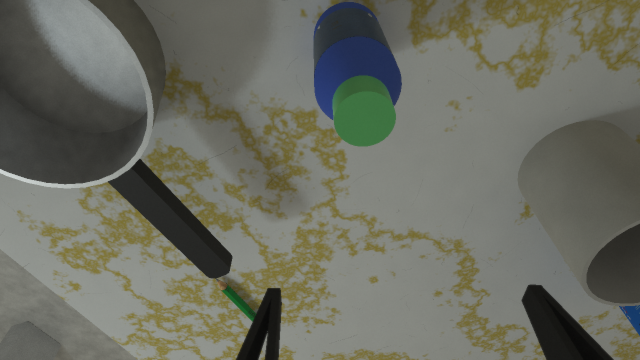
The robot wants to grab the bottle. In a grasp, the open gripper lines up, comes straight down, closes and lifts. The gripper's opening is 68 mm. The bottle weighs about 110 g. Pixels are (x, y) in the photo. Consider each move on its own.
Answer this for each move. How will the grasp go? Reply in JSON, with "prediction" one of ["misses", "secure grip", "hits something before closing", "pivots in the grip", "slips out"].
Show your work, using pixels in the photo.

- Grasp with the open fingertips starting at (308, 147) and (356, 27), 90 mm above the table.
Way in: clear.
The fingers overlap it by 27 mm from their tips.
They meet a corner or a slope.
That's too steep for friction to hold.
Answer: {"prediction": "slips out"}

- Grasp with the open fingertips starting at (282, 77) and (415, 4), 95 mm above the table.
Way in: clear.
Between the pads: nothing. They close 9 mm to the side of it.
Answer: {"prediction": "misses"}

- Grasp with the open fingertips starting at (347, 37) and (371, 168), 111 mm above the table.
Way in: clear.
The fingers overlap it by 7 mm from their tips.
Width at the pads: 27 mm
Once gripped, the pads press on it head-on.
Weight: about 110 g
Center of mass: (353, 65), 2 mm horizontally from the middle of where it's gripped
The pads can hold that.
Answer: {"prediction": "secure grip"}
